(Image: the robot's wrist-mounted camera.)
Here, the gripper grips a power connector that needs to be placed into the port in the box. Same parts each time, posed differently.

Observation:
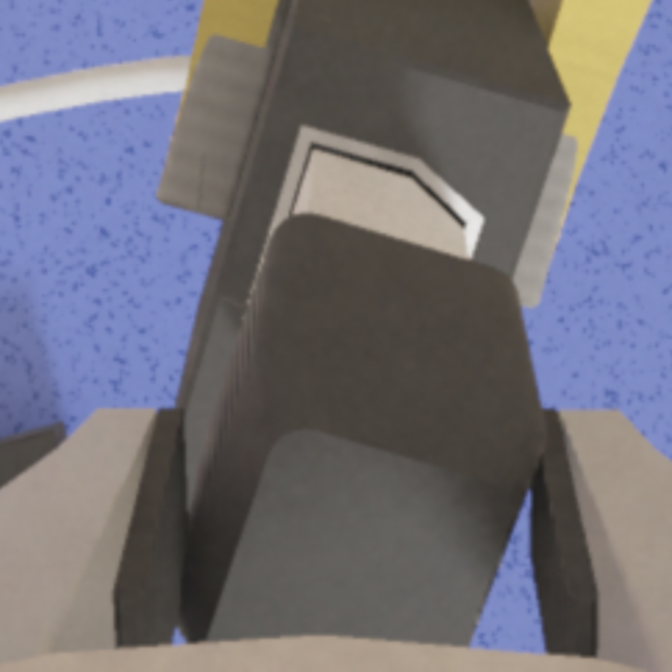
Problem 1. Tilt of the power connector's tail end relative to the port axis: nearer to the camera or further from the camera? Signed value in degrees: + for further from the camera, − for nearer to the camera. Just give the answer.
+1

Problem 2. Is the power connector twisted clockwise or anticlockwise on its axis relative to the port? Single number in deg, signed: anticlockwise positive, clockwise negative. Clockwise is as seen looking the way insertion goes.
-1

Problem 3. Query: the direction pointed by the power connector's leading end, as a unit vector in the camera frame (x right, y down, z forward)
[0.04, -0.22, 0.97]

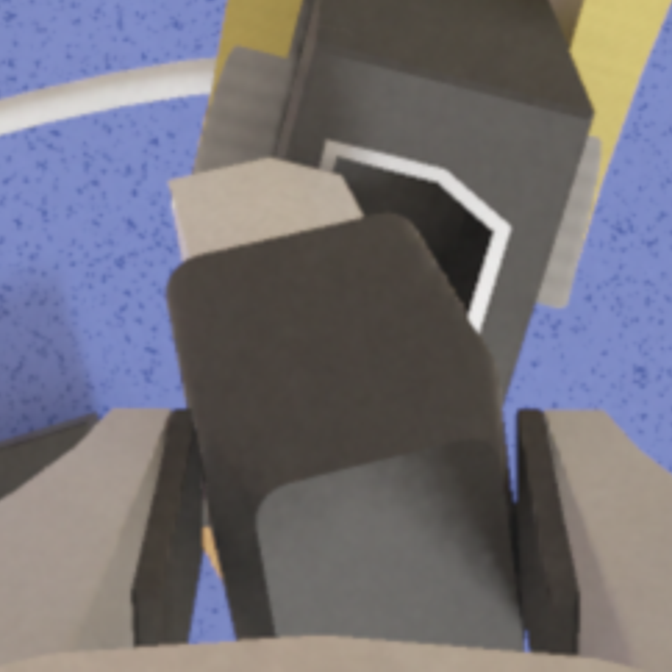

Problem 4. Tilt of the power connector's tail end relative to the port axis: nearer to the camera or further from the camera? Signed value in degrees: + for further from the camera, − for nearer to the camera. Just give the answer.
+2

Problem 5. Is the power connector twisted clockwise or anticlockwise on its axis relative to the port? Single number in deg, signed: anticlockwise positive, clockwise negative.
+23

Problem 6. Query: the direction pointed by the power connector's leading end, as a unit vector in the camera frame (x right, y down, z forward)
[-0.20, -0.25, 0.95]

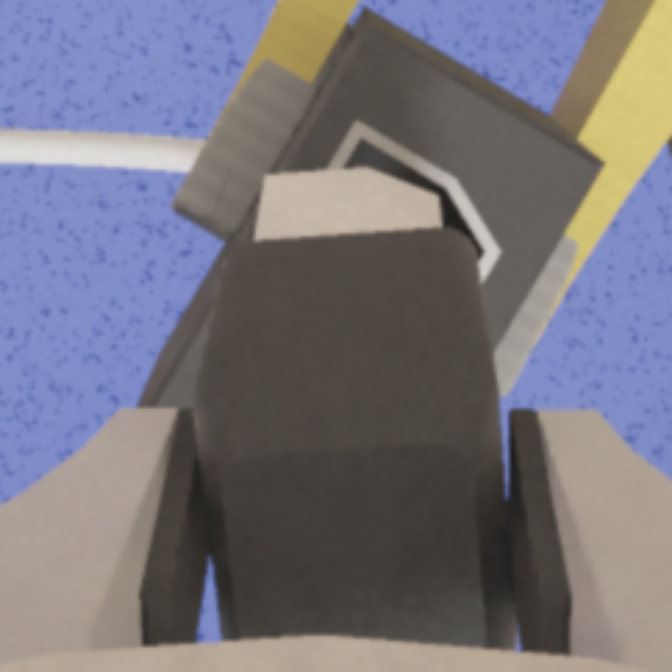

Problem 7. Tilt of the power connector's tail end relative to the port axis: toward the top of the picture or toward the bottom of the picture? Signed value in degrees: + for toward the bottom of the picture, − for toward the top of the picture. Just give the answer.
+13

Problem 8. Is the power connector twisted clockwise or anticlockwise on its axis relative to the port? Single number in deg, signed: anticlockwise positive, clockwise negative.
+36

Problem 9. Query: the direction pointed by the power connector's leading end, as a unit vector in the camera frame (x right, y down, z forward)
[0.04, -0.22, 0.97]

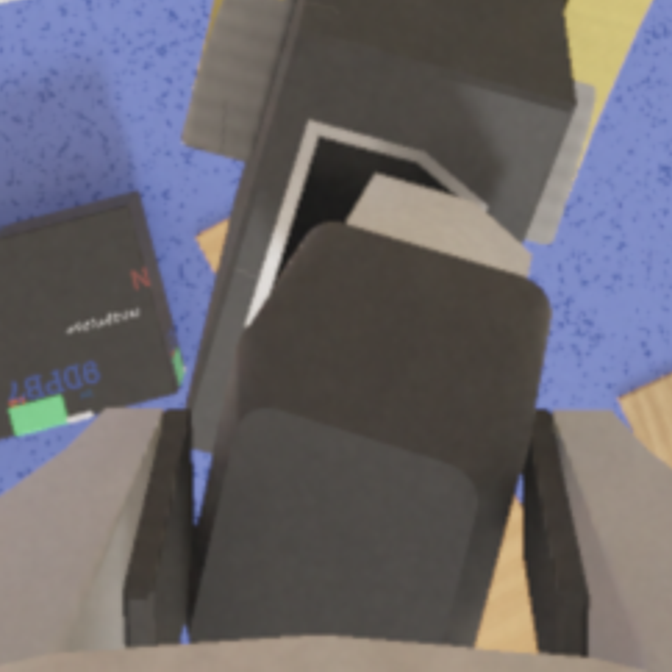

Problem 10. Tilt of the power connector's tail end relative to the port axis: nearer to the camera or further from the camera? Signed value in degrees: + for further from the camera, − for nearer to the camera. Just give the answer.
-14

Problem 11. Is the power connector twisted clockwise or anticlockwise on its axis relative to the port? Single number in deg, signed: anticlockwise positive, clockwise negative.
+5

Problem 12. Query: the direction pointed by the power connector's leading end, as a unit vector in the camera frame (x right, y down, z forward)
[0.22, -0.15, 0.96]

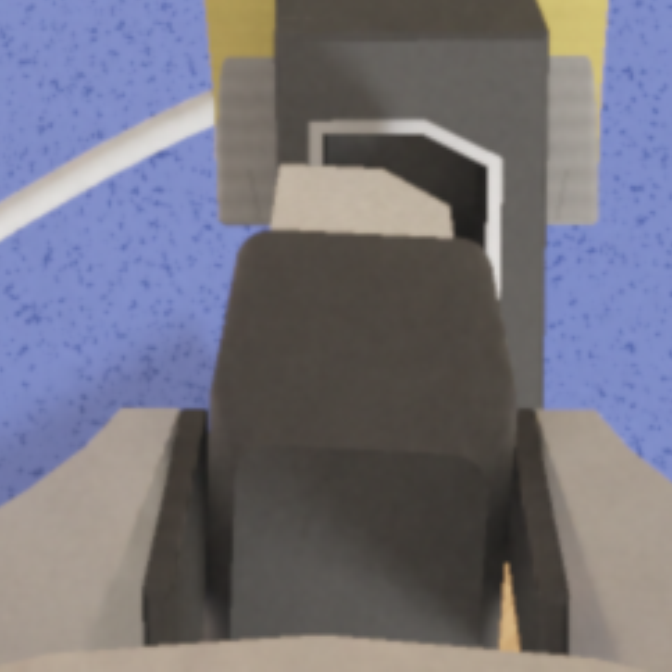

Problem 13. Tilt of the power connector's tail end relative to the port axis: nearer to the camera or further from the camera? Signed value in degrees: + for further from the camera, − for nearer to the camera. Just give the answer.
0

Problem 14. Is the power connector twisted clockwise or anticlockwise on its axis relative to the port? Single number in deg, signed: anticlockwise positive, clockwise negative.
-3

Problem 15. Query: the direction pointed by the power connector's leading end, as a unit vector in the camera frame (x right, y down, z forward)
[0.04, -0.22, 0.97]

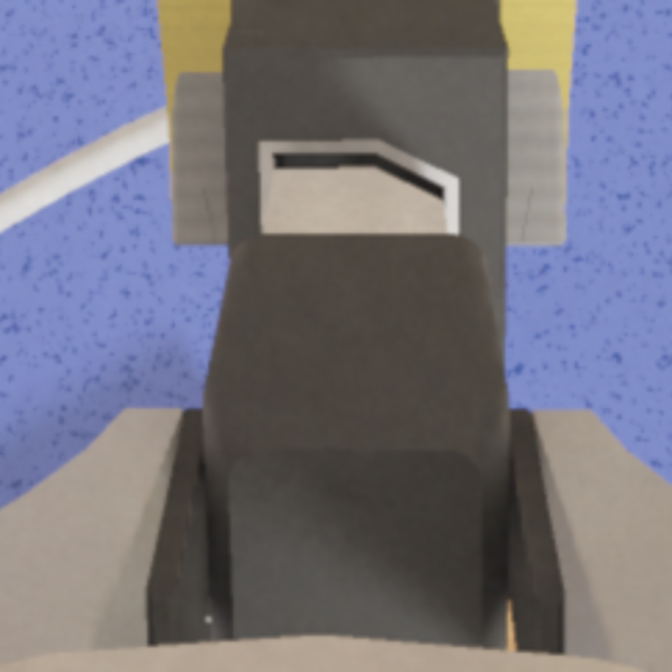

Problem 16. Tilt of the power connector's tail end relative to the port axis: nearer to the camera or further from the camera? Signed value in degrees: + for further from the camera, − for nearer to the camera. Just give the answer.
0

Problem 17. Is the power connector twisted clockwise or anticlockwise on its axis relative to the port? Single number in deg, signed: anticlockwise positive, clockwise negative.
0

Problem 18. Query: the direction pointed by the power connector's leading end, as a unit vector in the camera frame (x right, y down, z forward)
[0.04, -0.22, 0.97]
